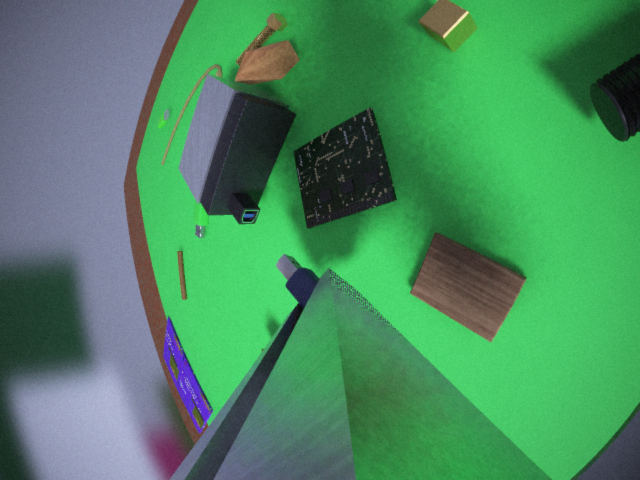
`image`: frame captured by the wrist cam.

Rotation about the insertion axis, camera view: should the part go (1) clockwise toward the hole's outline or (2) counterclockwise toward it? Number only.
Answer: 2
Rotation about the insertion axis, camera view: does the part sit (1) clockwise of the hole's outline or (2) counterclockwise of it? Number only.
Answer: 1
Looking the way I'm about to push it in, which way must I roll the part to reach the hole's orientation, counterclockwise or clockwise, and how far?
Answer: Counterclockwise, 22.5°.
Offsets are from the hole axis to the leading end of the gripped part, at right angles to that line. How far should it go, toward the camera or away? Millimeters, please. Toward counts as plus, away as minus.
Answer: -3.6 mm
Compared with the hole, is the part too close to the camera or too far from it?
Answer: Too close
